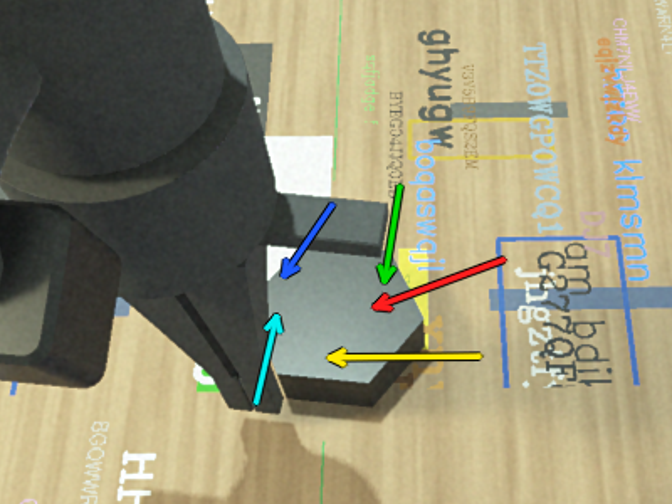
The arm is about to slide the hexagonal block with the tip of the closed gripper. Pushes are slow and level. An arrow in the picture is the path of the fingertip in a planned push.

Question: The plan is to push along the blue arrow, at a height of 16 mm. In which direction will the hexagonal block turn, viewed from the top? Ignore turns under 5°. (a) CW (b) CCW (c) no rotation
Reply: b
